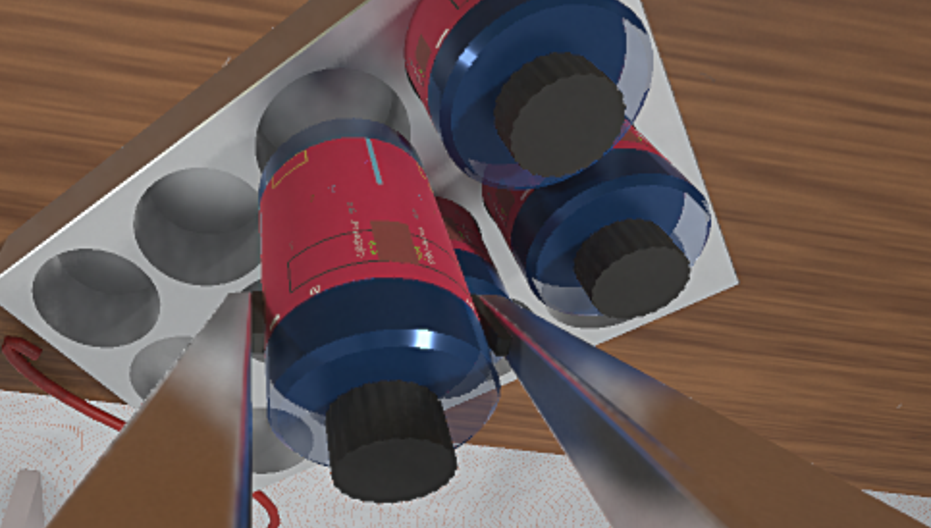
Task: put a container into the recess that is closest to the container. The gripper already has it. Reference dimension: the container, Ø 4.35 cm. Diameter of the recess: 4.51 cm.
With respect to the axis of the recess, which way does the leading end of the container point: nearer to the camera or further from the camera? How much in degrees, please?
5 degrees nearer
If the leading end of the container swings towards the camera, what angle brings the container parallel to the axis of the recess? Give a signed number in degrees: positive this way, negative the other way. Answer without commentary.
-5
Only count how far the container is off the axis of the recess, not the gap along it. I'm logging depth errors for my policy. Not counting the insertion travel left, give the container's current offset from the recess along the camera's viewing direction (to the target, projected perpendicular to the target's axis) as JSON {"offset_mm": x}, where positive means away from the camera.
{"offset_mm": 1.4}
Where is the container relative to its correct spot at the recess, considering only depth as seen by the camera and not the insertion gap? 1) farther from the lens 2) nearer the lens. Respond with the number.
1
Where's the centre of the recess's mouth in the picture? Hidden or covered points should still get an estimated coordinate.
[332, 145]
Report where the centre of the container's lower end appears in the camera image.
[339, 188]
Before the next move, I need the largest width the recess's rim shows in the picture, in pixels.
158
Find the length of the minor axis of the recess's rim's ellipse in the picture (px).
140
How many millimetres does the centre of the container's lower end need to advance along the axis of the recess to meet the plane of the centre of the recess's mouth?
22.7 mm
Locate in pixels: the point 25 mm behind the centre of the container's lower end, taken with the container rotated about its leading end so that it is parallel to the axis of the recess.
[350, 241]
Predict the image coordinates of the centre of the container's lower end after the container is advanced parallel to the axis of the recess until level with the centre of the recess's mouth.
[331, 150]
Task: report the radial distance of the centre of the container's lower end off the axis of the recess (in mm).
1.5
